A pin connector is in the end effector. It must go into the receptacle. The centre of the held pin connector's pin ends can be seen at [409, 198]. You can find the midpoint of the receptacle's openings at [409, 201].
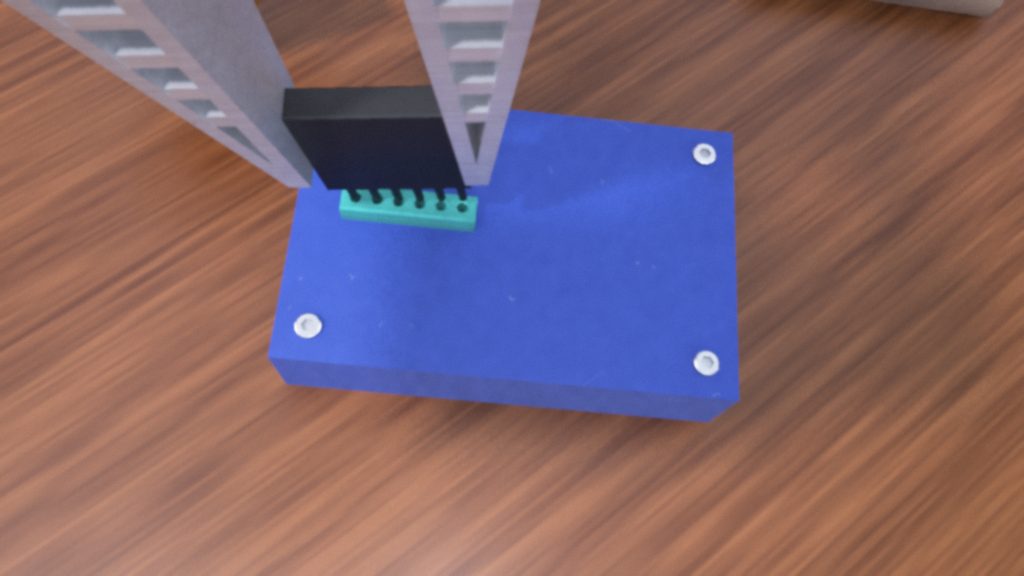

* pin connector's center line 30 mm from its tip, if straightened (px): [400, 92]
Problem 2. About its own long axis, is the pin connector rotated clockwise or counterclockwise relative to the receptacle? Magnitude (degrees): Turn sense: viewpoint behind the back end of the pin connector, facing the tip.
counterclockwise, 4°
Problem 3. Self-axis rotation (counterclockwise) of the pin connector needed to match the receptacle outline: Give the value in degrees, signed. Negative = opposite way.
-4
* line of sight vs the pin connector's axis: 25°
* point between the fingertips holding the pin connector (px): [389, 157]
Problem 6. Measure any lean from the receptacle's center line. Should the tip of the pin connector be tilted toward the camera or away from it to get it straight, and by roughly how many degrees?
Toward the camera, 3°
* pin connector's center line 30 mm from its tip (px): [370, 107]
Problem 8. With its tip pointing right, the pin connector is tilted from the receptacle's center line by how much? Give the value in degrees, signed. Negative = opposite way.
8
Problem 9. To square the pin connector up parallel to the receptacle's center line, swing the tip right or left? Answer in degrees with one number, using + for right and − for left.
-8
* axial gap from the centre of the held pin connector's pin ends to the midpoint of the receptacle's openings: 1 mm
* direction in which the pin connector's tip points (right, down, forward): [0.05, 0.29, 0.96]
